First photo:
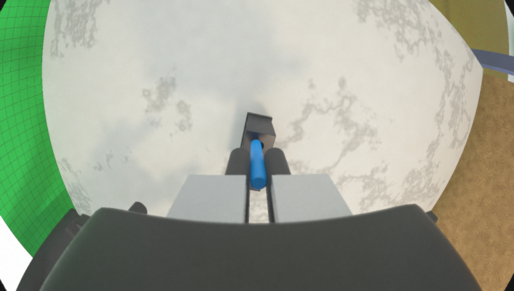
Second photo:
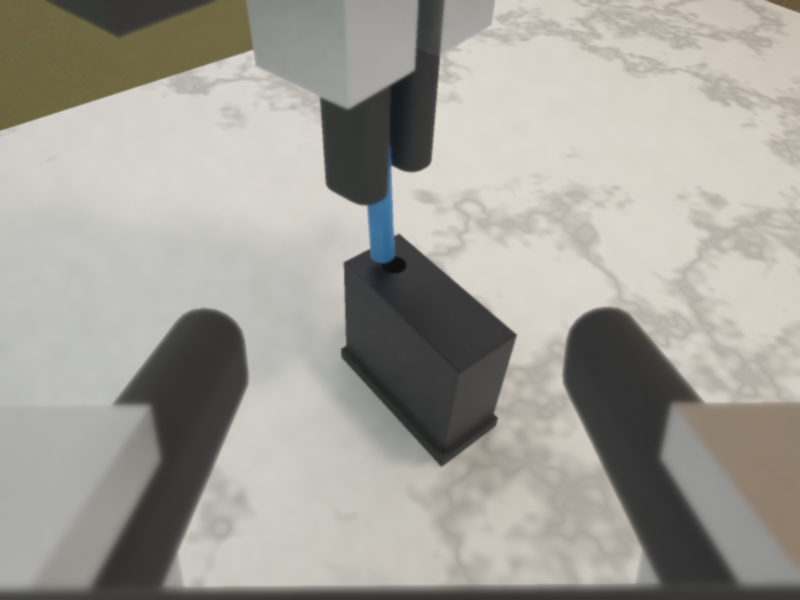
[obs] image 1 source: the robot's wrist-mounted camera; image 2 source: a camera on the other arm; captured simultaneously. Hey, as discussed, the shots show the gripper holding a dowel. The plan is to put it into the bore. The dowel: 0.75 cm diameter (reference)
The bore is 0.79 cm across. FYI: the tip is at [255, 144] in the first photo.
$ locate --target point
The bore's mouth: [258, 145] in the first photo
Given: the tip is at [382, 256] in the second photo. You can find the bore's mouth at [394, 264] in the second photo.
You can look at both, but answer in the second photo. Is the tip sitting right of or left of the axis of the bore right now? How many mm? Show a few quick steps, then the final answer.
Tip at [382, 256], bore at [394, 264]
Gap along the axis ≈ 3.3 mm
Pushed straight in, it lands at [382, 264]
Its miss has a component of 11.6 px left
Scale that way ≈ 3.19 px/mm
Offset = 11.6 / 3.19 = 3.6 mm
=> left, 3.6 mm
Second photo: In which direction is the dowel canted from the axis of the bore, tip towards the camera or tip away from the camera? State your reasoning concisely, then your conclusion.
If it were straight, the dowel would be seen about 46° from end-on
It's seen about 51° from end-on
Its tail end leans 51 - 46 = 5° away from the camera, so its tip points towards the camera
=> towards
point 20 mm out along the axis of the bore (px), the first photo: [259, 158]
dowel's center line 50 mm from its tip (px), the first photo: [258, 176]
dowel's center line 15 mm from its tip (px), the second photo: [380, 217]
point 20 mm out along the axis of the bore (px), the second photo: [396, 215]
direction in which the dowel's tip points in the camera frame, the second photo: [0.02, 0.72, 0.69]
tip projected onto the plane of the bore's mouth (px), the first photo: [255, 142]
